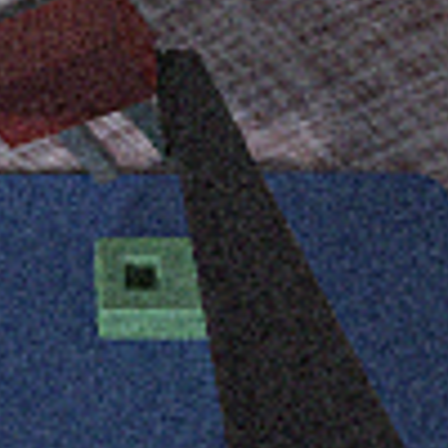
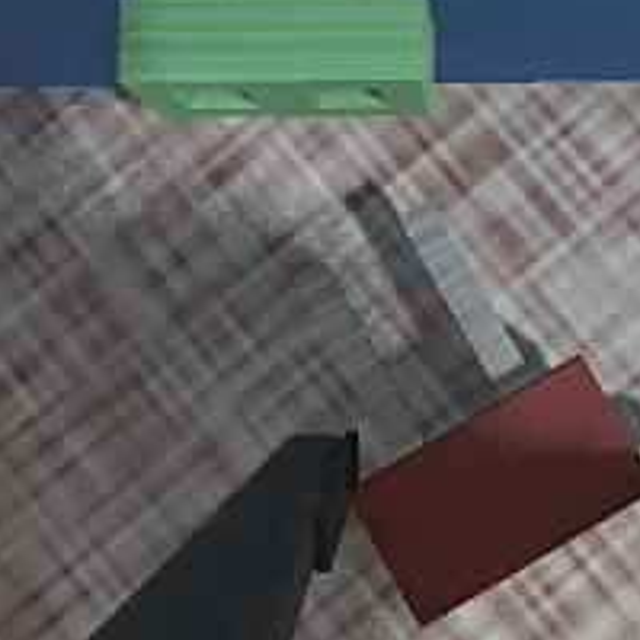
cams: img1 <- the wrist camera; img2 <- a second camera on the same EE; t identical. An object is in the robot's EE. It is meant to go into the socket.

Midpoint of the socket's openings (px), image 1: x=179, y=272
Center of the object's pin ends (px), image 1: x=141, y=161
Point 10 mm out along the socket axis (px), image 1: x=184, y=236
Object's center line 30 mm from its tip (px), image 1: x=51, y=54
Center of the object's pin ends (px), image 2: x=362, y=241
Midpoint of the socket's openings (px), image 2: x=282, y=99
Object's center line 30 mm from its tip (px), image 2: x=516, y=510
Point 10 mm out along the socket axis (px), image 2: x=279, y=210
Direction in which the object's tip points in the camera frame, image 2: [-0.50, -0.85, 0.14]
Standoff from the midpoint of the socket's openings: 11.0 mm
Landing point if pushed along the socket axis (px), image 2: x=363, y=132
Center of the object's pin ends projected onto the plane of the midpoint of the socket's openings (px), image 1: x=137, y=202

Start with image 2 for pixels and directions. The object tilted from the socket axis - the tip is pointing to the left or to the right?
Left

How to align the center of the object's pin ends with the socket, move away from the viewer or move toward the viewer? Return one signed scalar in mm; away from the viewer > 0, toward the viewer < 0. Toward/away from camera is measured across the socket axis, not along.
-13.1

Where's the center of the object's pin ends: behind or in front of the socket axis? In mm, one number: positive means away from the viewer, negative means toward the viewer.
13.1

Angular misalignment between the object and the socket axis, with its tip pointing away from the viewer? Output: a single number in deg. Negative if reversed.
5

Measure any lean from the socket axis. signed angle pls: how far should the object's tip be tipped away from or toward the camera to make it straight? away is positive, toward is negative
-5°

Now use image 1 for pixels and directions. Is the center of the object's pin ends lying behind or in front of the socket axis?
Behind
